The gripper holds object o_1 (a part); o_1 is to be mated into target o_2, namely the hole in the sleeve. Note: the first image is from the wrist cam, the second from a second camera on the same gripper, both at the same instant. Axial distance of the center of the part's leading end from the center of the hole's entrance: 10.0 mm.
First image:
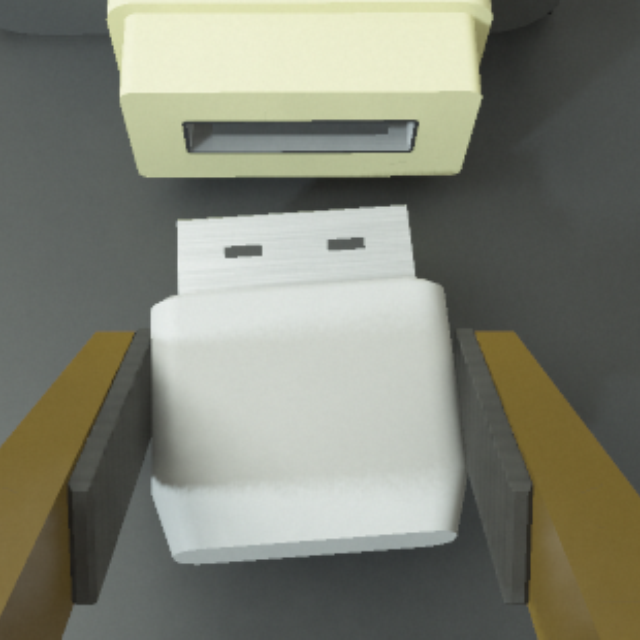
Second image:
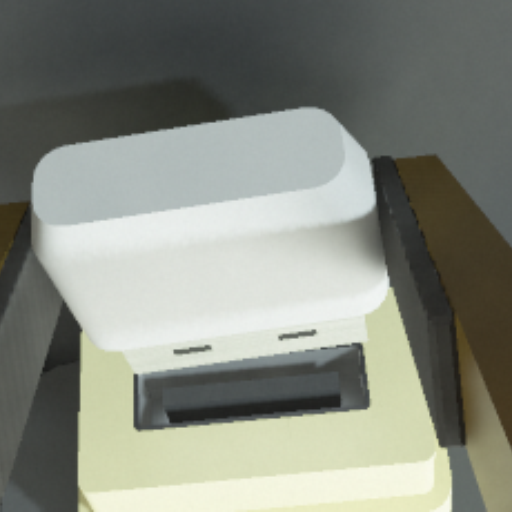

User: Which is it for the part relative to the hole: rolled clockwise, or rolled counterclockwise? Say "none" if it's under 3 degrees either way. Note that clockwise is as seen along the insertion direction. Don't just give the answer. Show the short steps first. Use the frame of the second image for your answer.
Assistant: Across its leading end, its midline runs from (134, 345) to (363, 312)
Matched to the hole, that would run from (134, 343) to (364, 314)
So it's rolled about 1° counterclockwise
Final answer: none

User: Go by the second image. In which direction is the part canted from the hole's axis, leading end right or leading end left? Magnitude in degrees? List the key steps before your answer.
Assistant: Leading end at (248, 329)
30 mm back along its center line: (196, 192)
If it were straight, that would be at (214, 182)
The difference has a component of 20.1 px left
At about 11.18 px/mm, that's 20.1 / 11.18 = 1.8 mm
Its rear end leans asin(1.8 / 30) = 3° that way, so its leading end points right
Final answer: 3 degrees right

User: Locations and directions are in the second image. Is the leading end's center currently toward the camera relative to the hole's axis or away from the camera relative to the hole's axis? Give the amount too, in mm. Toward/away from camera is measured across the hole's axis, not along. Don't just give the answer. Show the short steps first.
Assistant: The second image: leading end at (248, 329), hole at (249, 385)
The first image: leading end at (292, 224), hole at (300, 137)
Let g be the gap along the axis, d the offset away from the second image's camera, and s the offset to the right in the second image
s ≈ 1.3 mm
In the second image it looks 5.6 mm out along the axis: 0.4 g + 0.92 d - 0.01 s = 5.6
In the first image it looks 9.7 mm out along the axis: 0.88 g + 0.47 d + 0.07 s = 9.7
Solving: g = 10.0 mm, d = 1.8 mm
Final answer: 1.8 mm away
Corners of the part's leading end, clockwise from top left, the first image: (176, 219), (406, 203), (402, 229), (183, 244)
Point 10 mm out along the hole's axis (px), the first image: (301, 217)
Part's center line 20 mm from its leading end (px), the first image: (305, 399)
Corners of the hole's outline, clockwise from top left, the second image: (138, 367), (358, 345), (366, 404), (138, 426)
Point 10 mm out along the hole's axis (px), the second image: (240, 347)
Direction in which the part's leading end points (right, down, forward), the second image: [0.17, 0.62, 0.76]
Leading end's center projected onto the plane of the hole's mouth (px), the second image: (257, 367)
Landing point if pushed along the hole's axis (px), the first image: (292, 145)
